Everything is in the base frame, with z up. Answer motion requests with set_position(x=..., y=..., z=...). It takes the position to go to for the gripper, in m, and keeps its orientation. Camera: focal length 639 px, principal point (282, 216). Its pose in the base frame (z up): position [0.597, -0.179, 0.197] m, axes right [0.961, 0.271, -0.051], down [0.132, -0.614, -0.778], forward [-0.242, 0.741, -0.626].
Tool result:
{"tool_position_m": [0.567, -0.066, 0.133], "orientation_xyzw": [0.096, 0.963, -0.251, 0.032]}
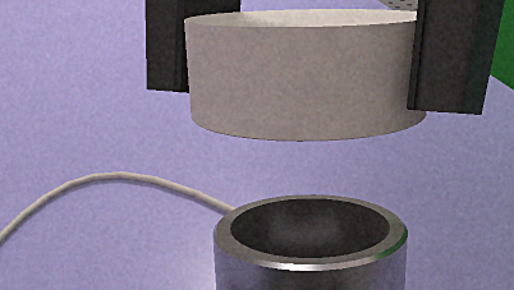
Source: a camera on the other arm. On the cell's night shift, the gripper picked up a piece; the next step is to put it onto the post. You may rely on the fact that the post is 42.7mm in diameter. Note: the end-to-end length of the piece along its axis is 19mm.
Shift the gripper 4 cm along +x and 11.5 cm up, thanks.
set_position(x=0.607, y=-0.066, z=0.248)

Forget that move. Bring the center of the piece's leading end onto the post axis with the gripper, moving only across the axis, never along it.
set_position(x=0.567, y=-0.066, z=0.133)
